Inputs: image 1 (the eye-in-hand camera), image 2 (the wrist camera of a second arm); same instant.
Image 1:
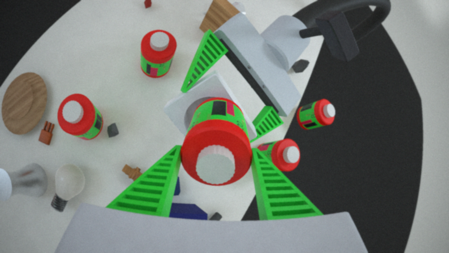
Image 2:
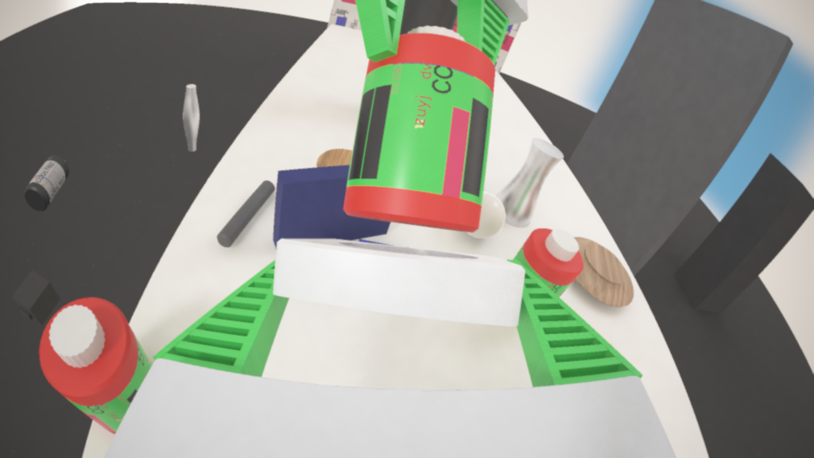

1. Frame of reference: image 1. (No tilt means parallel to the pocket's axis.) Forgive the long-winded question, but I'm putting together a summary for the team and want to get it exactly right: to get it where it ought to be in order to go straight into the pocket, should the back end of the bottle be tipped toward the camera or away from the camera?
Away

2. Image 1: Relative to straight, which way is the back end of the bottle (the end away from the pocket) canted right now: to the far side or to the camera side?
Camera side

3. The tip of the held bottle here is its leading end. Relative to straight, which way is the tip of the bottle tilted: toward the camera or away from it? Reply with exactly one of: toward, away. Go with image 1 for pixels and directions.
away

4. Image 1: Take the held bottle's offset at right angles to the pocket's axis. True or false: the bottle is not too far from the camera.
True

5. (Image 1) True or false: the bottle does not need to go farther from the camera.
False

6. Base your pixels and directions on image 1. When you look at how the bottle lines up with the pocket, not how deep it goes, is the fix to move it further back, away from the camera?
Yes

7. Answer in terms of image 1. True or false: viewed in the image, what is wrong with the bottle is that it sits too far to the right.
True
